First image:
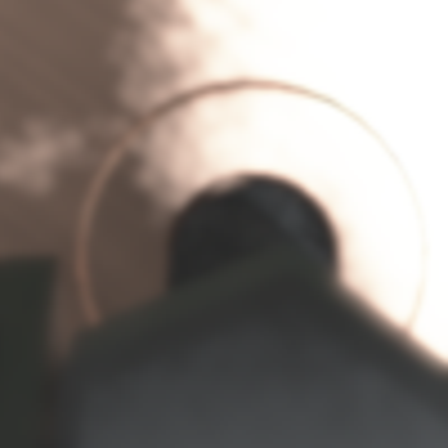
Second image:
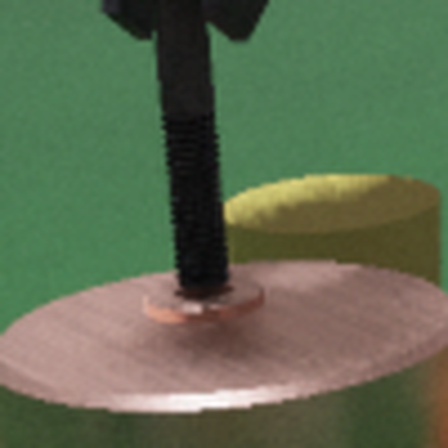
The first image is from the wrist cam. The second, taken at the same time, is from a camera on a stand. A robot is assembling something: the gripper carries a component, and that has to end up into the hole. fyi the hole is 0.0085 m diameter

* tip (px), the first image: [254, 263]
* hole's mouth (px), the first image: [253, 257]
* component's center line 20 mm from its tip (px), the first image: [256, 338]
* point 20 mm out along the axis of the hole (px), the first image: [258, 329]
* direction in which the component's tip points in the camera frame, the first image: [-0.02, -0.12, 0.99]
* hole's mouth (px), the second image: [204, 291]
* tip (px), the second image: [203, 281]
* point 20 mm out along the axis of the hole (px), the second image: [191, 157]
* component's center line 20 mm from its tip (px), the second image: [191, 147]
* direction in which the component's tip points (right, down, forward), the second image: [0.04, 0.96, 0.26]
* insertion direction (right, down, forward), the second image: [0.04, 0.96, 0.26]
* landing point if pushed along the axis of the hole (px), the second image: [204, 291]
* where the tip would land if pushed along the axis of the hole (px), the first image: [253, 259]

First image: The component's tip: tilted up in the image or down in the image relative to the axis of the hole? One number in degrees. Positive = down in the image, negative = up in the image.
0
